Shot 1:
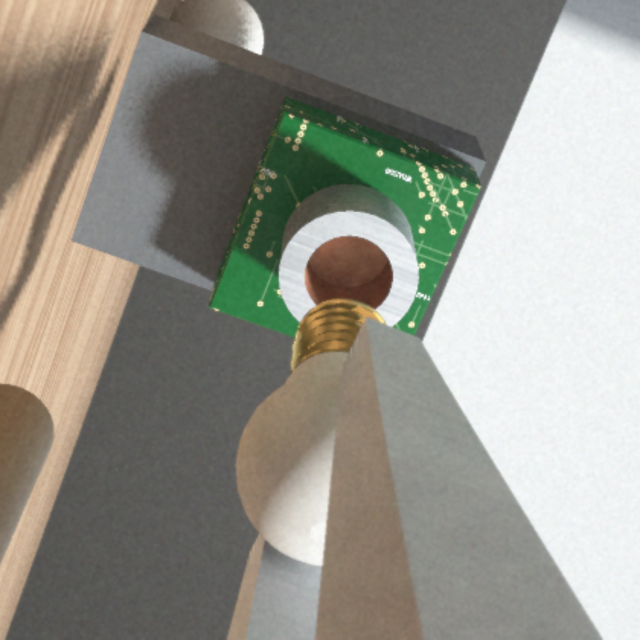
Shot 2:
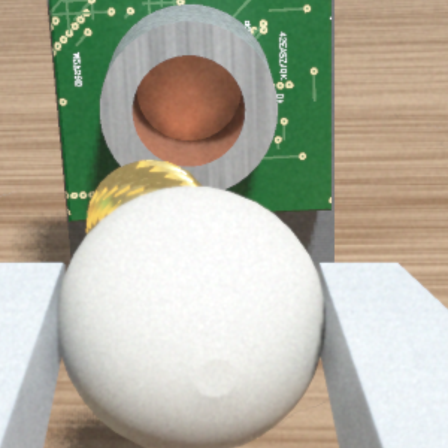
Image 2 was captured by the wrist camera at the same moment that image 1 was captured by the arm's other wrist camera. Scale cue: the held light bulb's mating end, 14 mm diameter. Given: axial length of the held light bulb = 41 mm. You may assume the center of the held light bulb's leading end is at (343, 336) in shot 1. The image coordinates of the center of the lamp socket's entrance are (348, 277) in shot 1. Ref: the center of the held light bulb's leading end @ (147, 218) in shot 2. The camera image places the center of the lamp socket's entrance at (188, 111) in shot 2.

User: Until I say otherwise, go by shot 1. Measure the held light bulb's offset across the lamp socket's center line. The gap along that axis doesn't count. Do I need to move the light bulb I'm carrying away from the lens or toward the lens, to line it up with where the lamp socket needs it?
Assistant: I need to move it away from the lens.

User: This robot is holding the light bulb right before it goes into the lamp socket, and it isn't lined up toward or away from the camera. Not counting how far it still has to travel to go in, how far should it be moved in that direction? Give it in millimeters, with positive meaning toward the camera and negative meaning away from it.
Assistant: -5 mm

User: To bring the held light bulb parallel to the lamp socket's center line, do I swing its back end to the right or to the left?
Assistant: Right

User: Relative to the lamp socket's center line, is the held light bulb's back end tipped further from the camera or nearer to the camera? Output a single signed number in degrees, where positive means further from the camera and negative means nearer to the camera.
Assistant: +9

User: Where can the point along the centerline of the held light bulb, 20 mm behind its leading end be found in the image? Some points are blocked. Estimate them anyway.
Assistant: (335, 422)

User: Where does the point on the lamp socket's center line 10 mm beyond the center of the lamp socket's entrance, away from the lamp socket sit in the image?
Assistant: (349, 300)

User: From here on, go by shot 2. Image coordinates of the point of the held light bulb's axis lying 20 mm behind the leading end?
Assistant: (175, 283)

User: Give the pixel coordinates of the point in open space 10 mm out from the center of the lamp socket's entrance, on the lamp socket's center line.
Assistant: (188, 130)

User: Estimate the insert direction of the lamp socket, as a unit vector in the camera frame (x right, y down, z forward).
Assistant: [0.00, -0.39, 0.92]

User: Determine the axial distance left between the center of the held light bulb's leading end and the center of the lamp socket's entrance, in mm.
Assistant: 36

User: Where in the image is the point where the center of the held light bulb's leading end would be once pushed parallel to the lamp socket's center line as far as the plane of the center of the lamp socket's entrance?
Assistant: (156, 135)

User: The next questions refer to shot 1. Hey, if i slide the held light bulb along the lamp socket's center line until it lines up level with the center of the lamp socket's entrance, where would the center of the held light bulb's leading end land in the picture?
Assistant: (342, 248)

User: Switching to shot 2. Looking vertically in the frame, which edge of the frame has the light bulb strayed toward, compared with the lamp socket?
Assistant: The bottom edge

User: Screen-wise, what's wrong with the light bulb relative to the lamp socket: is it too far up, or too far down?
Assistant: It's too far down on the screen.

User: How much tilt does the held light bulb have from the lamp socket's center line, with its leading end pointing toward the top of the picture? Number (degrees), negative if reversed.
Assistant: 0

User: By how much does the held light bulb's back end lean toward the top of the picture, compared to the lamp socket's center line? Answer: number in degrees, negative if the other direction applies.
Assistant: 0
